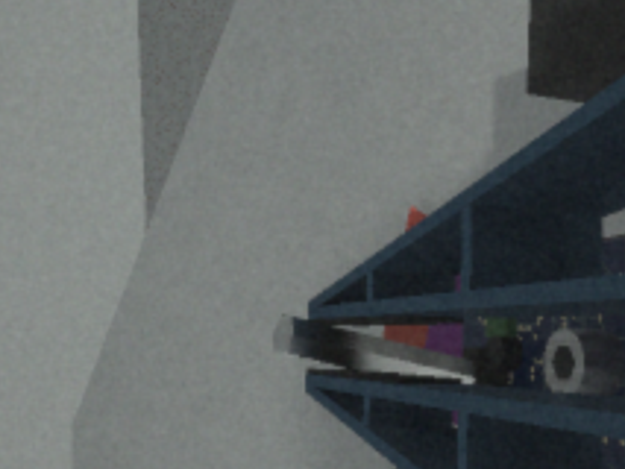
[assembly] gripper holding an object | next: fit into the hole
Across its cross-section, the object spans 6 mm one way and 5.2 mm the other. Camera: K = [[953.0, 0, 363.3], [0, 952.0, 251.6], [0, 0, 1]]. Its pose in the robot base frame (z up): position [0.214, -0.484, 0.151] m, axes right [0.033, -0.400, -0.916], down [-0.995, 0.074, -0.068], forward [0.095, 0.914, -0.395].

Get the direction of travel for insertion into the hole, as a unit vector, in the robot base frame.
[0.00, 0.00, -1.00]
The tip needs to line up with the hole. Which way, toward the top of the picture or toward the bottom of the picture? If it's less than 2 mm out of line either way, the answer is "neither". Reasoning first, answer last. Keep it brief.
Tip at (465, 377), hole at (563, 362)
Gap along the axis ≈ 18.3 mm
Pushed straight in, it lands at (564, 379)
Its miss has a component of 16.5 px toward the bottom of the picture
Scale that way ≈ 6.27 px/mm
Offset = 16.5 / 6.27 = 2.6 mm
Answer: Up
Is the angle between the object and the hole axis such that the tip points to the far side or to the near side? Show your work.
If it were straight, the object would be seen about 60° from end-on
It's seen about 52° from end-on
Its tail end leans 60 - 52 = 8° to the near side, so its tip points to the far side
Answer: Far side
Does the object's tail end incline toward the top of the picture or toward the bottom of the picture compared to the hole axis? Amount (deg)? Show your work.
Tip at (465, 377)
30 mm back along its center line: (294, 337)
If it were straight, that would be at (278, 374)
The difference has a component of 37.1 px toward the top of the picture
At about 7.25 px/mm, that's 37.1 / 7.25 = 5.1 mm
Its tail end leans asin(5.1 / 30) = 10° that way, so its tip points toward the bottom of the picture
Answer: Up, 10 degrees
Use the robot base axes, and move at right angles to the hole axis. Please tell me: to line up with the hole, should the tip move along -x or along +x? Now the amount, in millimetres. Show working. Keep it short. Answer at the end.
Move toward the bottom of the picture ≈ -2.6 mm, along [-1.00, -0.03, 0.00]
Move to the far side ≈ 0.4 mm, along [-0.03, 1.00, 0.00]
x: -2.6 × -1.0 + 0.4 × -0.03 = 2.6 mm
Answer: +x, 2.6 mm
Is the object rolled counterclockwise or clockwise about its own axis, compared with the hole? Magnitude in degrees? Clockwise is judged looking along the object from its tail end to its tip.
Hard to tell from this view: probably between 28 degrees clockwise and 4 degrees counterclockwise. I'd look again from closer, or from another side.
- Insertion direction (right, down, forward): [0.92, 0.07, 0.40]
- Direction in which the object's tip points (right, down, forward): [0.83, 0.25, 0.50]
